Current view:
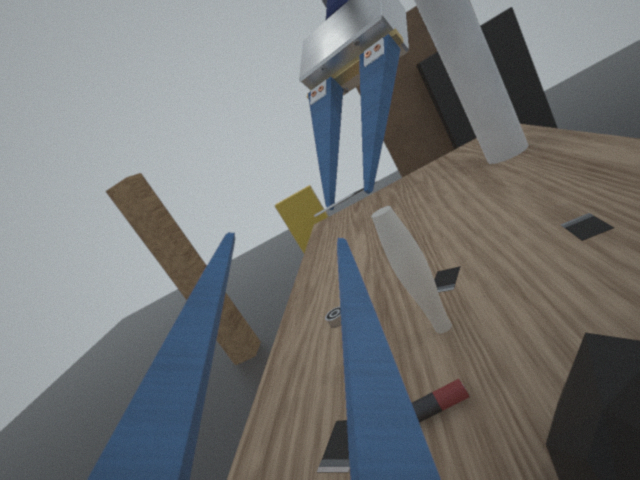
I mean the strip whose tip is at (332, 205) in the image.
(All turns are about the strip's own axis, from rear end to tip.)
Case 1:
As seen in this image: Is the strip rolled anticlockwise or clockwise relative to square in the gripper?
anticlockwise
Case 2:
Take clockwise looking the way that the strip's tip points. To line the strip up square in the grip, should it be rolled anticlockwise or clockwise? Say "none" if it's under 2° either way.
anticlockwise
